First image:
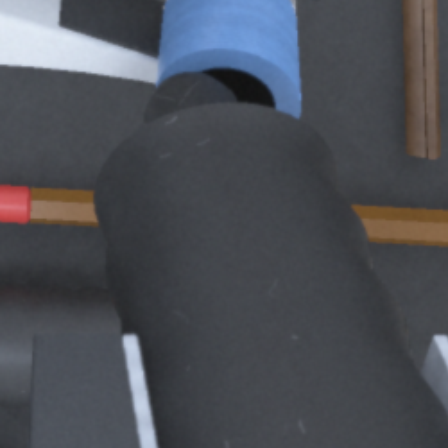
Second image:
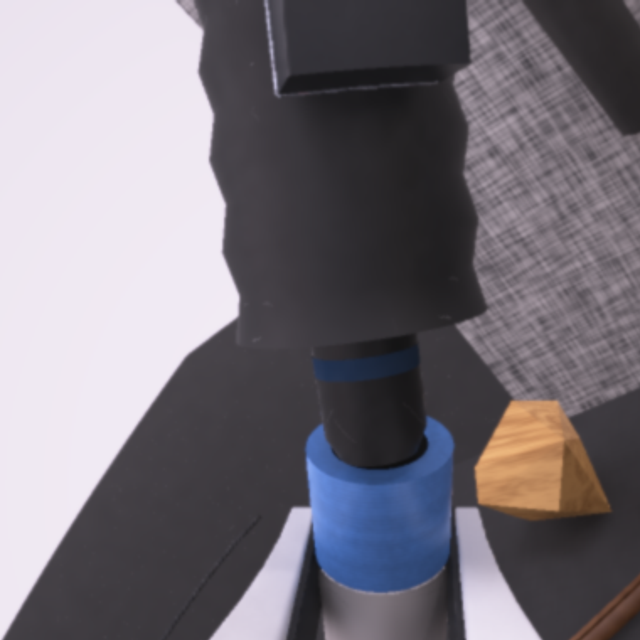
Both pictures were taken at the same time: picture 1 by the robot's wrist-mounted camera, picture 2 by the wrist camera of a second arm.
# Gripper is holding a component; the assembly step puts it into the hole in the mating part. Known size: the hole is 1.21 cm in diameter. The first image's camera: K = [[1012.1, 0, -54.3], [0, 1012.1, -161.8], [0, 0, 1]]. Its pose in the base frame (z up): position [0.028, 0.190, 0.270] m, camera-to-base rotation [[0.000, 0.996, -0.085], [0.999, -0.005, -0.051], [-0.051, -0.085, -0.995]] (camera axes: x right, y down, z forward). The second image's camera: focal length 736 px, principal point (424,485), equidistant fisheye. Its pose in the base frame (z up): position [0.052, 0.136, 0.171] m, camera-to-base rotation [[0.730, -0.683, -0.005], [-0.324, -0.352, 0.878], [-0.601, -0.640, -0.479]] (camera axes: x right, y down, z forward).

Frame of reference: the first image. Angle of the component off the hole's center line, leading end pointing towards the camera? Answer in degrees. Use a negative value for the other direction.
-1
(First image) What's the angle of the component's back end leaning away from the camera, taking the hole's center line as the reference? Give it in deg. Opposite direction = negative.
-1
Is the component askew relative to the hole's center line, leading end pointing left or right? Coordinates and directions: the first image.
left
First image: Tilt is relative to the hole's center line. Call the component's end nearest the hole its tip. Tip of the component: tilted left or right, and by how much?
Left by 15°
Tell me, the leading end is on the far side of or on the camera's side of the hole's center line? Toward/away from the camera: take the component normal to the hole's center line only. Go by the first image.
camera's side
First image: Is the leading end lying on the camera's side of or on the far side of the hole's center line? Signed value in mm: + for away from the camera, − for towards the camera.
-2
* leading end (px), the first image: (186,98)
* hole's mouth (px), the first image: (226,102)
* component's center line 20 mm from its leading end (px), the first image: (224,225)
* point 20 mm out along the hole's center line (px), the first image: (223,229)
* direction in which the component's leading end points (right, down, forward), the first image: [0.00, -0.48, 0.88]
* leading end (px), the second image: (379,452)
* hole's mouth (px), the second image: (379,443)
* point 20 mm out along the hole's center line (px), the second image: (376,288)
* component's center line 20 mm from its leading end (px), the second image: (356,280)
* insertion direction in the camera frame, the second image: [-0.01, 0.83, 0.56]
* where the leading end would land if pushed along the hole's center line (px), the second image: (379,466)
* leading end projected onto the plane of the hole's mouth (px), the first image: (187,87)
